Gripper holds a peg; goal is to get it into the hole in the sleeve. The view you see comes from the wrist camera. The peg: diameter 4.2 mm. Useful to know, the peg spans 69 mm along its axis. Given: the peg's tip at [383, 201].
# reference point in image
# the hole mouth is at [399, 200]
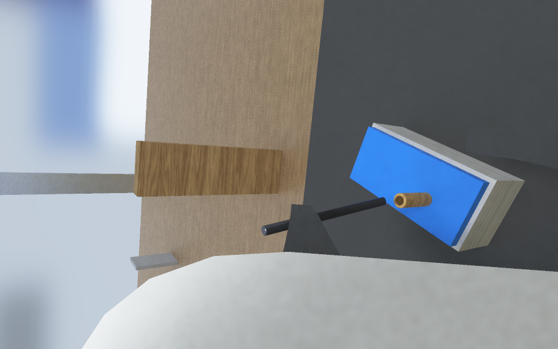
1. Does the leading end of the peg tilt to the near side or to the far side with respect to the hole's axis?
Near side
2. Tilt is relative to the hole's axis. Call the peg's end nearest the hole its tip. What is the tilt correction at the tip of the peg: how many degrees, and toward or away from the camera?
5° away from the camera
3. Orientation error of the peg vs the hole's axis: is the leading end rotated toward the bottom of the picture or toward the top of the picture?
Up
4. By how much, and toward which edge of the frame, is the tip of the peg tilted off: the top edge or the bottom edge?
8° toward the top edge
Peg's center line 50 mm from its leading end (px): [301, 221]
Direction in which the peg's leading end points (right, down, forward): [0.86, -0.14, 0.50]
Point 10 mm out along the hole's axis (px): [387, 201]
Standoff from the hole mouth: 12.2 mm
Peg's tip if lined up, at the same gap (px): [384, 201]
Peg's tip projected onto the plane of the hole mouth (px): [398, 200]
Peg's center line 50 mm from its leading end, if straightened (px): [305, 204]
